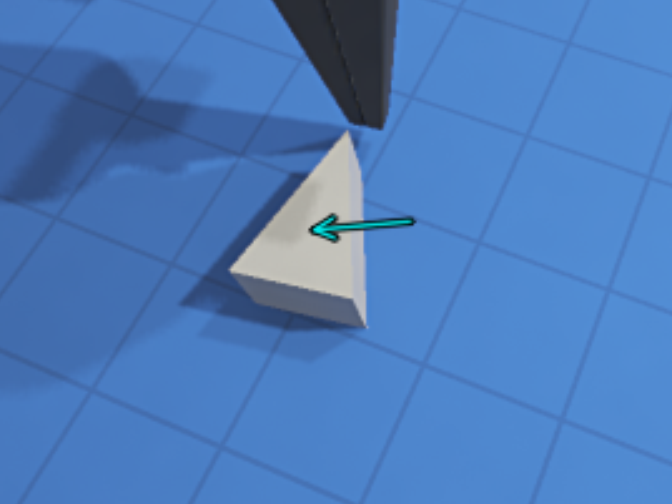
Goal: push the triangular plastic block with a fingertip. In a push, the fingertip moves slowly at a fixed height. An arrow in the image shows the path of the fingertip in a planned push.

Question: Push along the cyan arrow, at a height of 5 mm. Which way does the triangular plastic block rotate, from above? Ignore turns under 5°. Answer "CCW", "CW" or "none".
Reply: CCW
